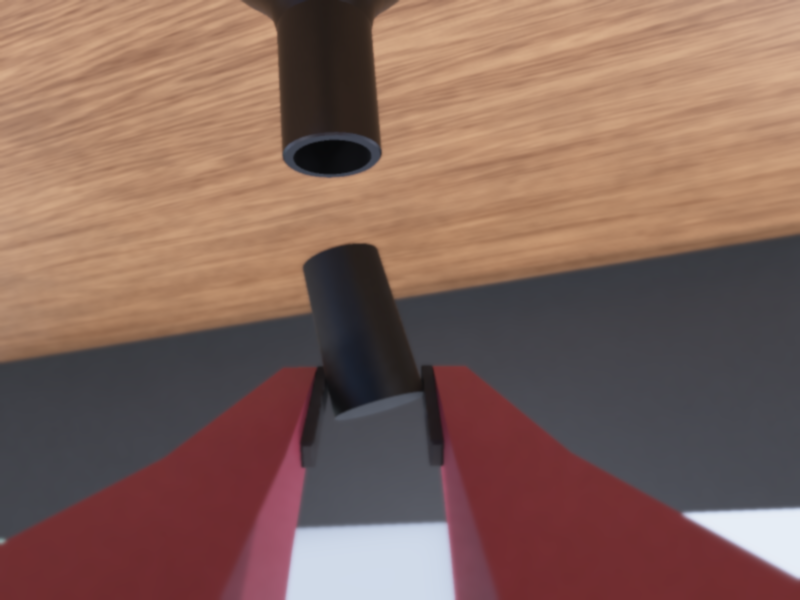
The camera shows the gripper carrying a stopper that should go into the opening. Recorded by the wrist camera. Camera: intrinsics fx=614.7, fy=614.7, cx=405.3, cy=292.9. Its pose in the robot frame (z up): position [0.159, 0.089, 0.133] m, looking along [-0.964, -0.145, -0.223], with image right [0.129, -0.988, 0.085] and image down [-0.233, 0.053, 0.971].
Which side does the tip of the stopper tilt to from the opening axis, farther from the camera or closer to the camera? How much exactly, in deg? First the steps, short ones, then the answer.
If it were straight, the stopper would be seen about 74° from end-on
It's seen about 69° from end-on
Its tail end leans 74 - 69 = 5° closer to the camera, so its tip points farther from the camera
Answer: farther, 5 degrees
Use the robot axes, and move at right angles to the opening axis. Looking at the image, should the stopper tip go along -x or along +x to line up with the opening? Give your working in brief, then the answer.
Move right ≈ -0.3 mm, along [0.04, -1.00, 0.00]
Move farther from the camera ≈ 4.1 mm, along [-1.00, -0.04, 0.00]
x: -0.3 × 0.04 + 4.1 × -1.0 = -4.1 mm
Answer: -x
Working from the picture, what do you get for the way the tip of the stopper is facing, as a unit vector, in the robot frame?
[-0.09, 0.18, -0.98]
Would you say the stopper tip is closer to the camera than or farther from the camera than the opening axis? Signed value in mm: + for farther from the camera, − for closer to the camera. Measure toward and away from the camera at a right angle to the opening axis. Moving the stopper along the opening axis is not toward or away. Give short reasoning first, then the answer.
Tip at (340, 260), opening at (332, 158)
Gap along the axis ≈ 22.6 mm
Pushed straight in, it lands at (333, 148)
Its miss has a component of 9.4 px closer to the camera
Scale that way ≈ 2.29 px/mm
Offset = 9.4 / 2.29 = 4.1 mm
Answer: -4.1
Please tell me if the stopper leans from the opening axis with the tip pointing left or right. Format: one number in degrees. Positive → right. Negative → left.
-11
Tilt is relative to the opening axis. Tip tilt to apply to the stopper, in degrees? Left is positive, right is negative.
-11°
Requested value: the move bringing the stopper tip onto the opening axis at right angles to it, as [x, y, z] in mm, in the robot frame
[-4.1, 0.1, 0.0]
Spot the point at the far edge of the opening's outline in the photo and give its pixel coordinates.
(333, 174)
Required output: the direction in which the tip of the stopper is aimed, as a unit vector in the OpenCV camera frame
[-0.27, -0.92, 0.28]
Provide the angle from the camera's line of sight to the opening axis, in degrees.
64 degrees
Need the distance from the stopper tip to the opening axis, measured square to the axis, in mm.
4.1 mm
